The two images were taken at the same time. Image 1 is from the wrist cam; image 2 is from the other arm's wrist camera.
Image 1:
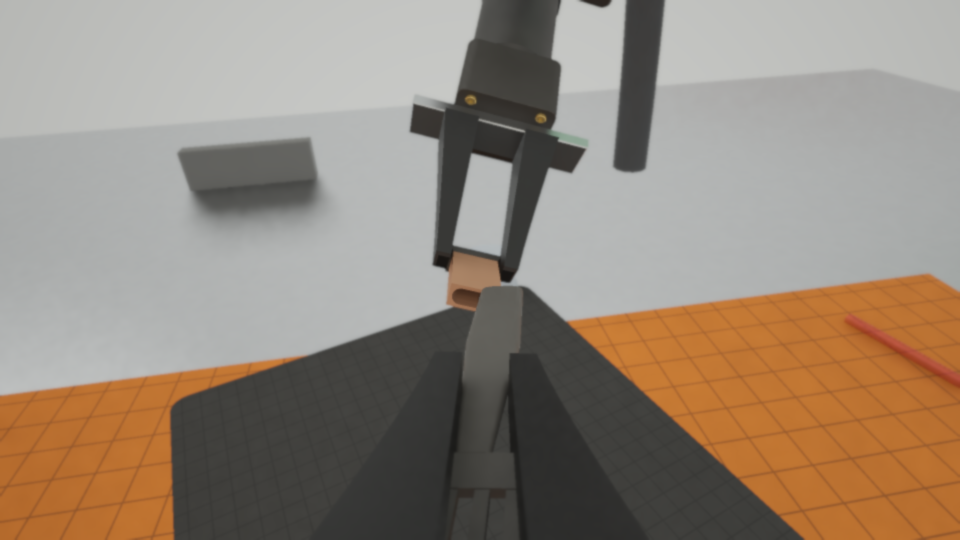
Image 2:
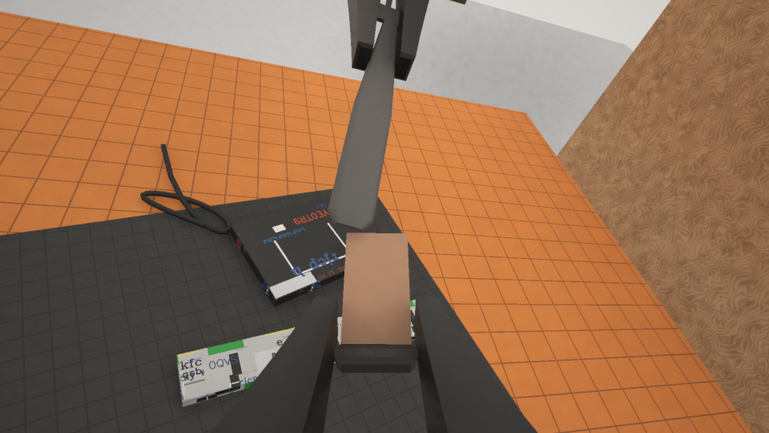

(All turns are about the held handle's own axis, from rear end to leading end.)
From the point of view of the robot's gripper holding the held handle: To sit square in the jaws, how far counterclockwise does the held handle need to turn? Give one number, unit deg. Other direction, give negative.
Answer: -4
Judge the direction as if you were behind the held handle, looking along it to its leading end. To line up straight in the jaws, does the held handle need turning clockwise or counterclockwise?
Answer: clockwise
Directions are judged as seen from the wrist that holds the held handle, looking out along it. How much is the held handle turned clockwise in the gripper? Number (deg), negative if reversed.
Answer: -4
